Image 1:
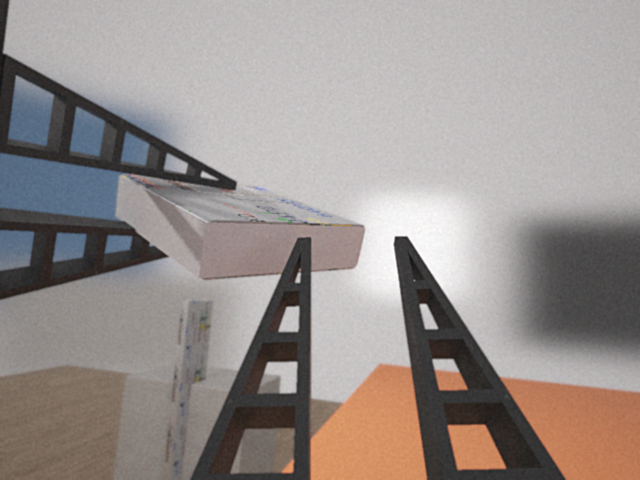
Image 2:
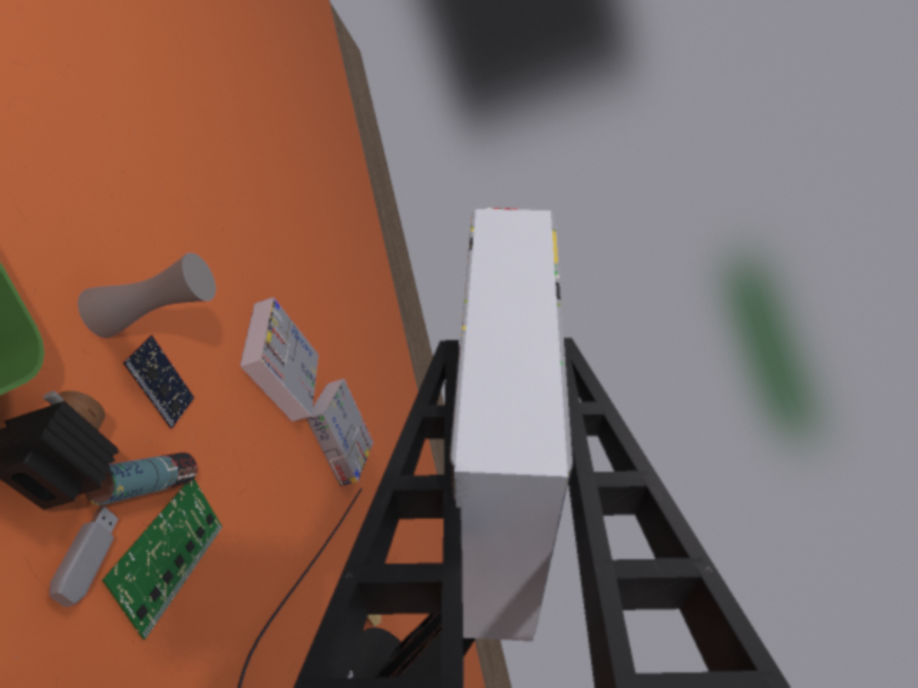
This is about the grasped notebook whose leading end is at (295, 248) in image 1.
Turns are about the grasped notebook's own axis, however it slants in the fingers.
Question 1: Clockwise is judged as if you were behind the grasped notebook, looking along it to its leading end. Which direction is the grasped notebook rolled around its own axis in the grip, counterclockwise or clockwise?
Clockwise
